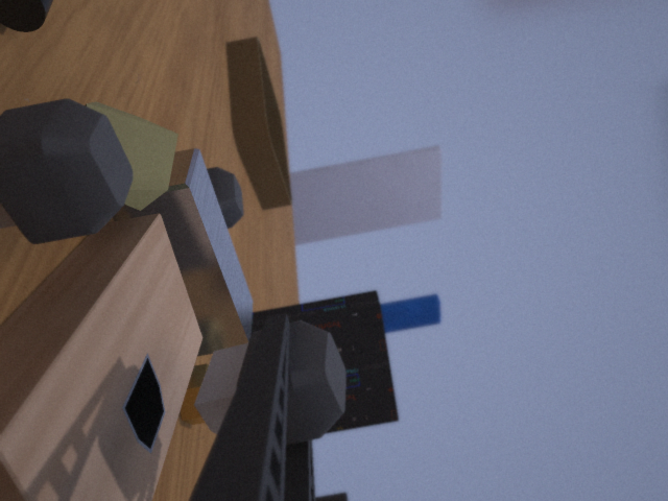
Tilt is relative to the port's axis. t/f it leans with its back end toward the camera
true

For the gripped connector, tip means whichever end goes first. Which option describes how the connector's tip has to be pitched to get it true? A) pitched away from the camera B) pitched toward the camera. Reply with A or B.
B

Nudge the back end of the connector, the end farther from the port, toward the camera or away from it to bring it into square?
Away from it

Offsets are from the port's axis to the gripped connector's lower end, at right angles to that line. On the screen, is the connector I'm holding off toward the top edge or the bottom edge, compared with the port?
bottom

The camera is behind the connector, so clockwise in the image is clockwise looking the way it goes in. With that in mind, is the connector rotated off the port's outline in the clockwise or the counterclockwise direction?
It's rotated off in the counterclockwise direction.

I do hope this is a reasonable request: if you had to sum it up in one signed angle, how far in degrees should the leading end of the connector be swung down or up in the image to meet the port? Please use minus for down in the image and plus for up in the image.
+2°

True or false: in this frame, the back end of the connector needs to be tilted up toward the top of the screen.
False

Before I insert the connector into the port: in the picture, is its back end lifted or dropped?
Lifted
